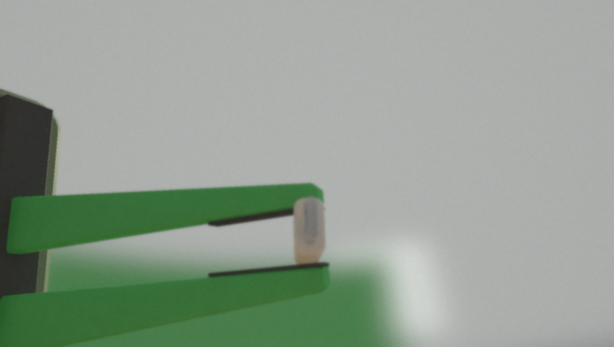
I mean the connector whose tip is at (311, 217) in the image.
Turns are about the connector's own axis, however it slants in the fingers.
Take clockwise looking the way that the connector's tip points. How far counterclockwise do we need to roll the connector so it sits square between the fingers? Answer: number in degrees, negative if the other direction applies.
-2
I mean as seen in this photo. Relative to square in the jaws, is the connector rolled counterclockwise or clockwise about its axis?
clockwise
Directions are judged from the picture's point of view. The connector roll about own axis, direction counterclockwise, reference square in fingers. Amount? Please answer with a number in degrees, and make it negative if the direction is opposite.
-2
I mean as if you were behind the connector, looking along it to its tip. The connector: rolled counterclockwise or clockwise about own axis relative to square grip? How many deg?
2° counterclockwise
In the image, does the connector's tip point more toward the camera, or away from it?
toward
